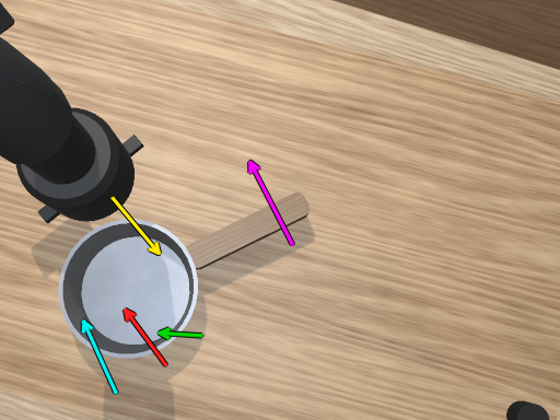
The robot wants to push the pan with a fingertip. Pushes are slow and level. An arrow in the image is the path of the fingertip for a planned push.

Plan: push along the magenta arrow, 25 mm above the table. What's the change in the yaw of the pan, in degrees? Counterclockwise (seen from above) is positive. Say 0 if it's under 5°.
27
